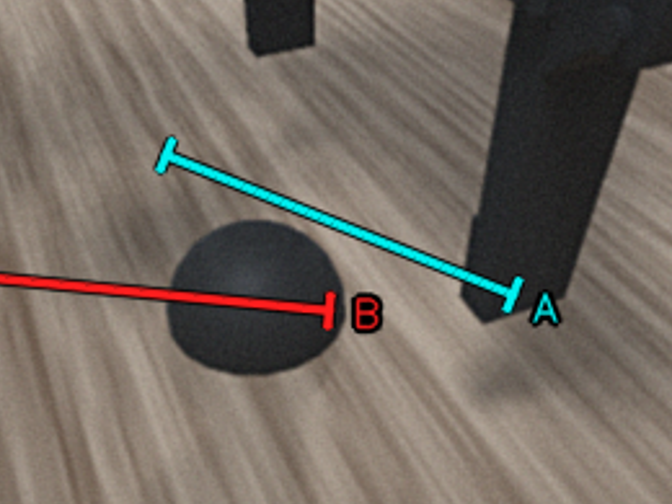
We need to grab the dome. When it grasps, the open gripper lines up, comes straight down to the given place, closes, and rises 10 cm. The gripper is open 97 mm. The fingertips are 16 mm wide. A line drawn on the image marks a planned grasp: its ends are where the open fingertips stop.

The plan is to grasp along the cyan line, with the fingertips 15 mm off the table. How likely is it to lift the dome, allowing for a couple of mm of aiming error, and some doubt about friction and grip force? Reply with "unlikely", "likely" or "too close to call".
unlikely
